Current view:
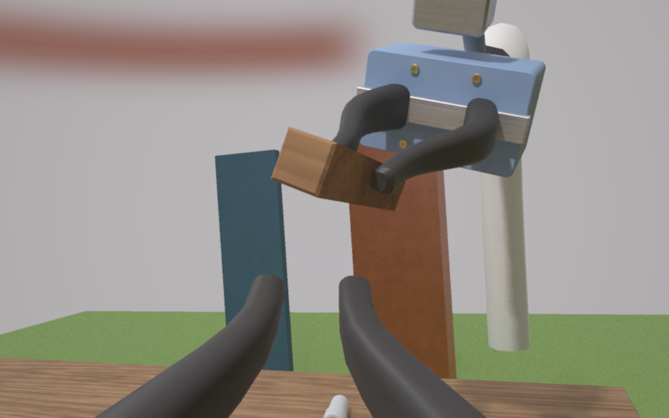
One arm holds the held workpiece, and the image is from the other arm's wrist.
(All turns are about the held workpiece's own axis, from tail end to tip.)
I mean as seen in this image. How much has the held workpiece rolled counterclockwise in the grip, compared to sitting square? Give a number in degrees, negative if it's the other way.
-6
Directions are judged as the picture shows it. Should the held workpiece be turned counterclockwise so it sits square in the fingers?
Yes
